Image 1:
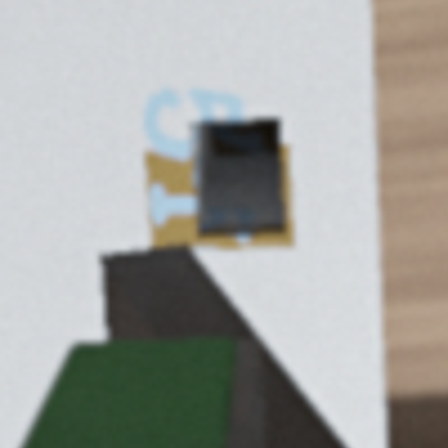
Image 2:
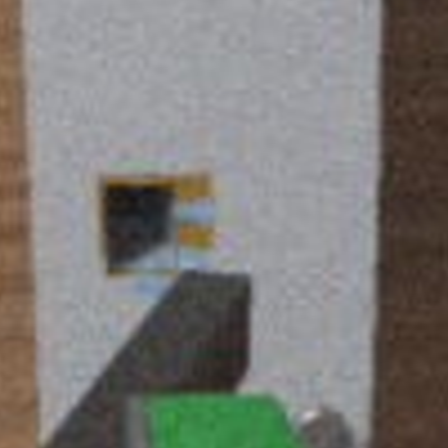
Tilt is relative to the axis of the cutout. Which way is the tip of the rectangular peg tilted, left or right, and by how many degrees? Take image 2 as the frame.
Right, 18 degrees
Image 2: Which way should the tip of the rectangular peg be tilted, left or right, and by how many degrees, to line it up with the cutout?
Left, 18 degrees
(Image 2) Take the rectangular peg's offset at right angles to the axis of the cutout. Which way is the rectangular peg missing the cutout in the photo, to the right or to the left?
It's missing it to the right.
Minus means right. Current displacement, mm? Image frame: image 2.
-5.0 mm
